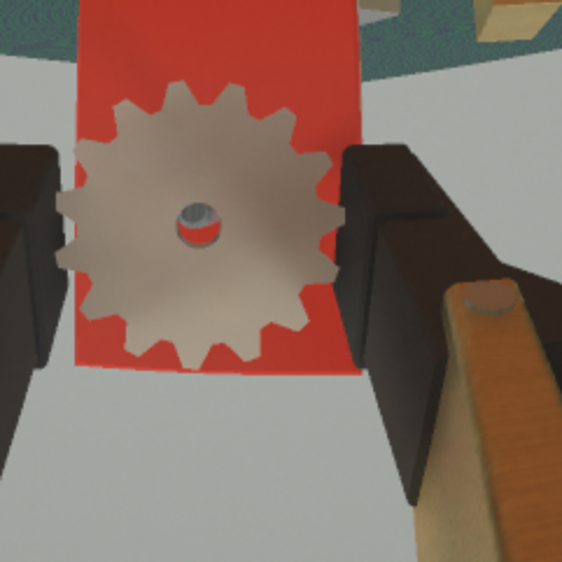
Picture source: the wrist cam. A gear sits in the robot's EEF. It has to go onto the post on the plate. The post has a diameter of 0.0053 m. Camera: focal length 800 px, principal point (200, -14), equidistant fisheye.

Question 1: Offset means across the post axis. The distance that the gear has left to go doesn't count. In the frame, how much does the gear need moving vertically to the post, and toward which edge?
1.5 mm, toward the top edge
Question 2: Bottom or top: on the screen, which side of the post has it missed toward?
bottom
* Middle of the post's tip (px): (192, 210)
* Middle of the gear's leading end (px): (199, 222)
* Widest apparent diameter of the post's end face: 26 px
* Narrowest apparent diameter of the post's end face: 25 px
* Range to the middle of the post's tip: 11.2 cm
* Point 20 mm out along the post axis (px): (160, 216)
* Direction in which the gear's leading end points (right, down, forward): [0.00, 0.25, 0.97]
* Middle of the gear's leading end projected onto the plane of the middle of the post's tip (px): (206, 220)
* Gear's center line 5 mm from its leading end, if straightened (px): (192, 224)
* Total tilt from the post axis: 10 degrees
